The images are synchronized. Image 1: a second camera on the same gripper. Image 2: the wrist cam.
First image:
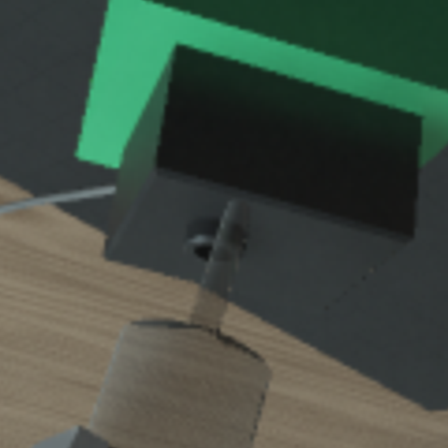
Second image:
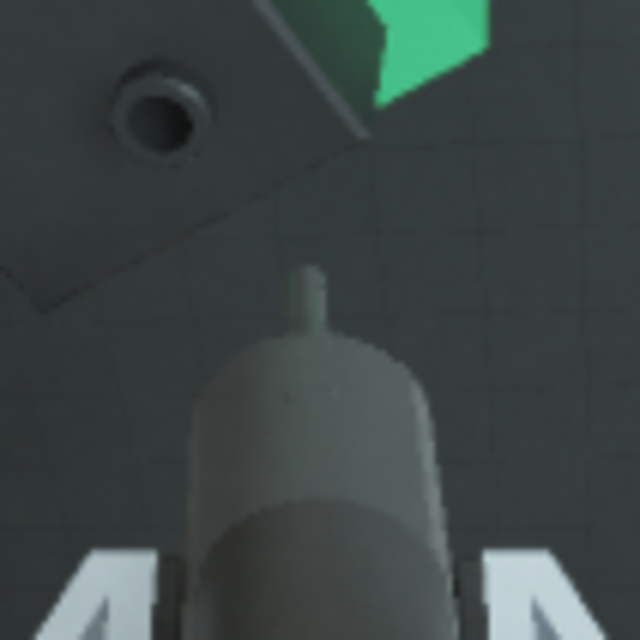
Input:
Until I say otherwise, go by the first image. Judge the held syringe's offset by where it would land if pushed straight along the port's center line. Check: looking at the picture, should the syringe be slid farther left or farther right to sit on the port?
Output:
Farther left
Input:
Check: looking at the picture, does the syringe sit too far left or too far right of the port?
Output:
Too far right
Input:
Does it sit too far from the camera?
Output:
No.
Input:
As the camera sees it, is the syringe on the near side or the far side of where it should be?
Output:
the near side
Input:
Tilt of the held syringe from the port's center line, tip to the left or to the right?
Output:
right
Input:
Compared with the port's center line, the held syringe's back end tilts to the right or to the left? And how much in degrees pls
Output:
8° left
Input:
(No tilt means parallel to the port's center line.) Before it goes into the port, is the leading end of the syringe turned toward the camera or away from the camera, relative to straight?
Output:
away
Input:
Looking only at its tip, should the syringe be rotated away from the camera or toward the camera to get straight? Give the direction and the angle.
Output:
Toward the camera, 3°
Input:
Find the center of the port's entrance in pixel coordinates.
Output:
(213, 253)
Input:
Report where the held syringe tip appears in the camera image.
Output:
(240, 207)
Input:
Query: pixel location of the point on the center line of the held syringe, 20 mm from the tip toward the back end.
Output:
(199, 341)
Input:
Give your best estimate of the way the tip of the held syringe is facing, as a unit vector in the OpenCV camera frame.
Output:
[0.29, -0.86, 0.42]
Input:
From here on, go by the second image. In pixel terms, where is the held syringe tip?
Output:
(305, 280)
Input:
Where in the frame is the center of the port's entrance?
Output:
(159, 124)
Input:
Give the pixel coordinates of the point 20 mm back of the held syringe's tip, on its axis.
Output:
(310, 414)
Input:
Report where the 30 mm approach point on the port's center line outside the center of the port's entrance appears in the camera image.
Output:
(86, 336)
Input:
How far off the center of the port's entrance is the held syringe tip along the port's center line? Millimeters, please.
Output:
2.0 mm
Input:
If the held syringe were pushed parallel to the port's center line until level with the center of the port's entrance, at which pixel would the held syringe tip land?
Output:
(308, 267)
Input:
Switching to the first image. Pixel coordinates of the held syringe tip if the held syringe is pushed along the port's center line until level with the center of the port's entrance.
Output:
(242, 193)
